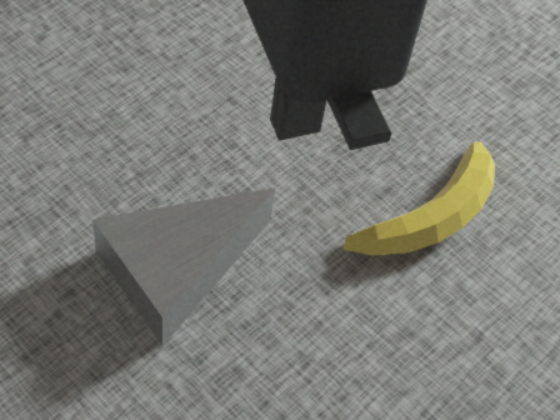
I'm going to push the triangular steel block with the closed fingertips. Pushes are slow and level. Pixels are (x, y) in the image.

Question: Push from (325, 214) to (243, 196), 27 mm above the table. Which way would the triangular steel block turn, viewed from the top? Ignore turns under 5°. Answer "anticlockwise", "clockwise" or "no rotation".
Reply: anticlockwise
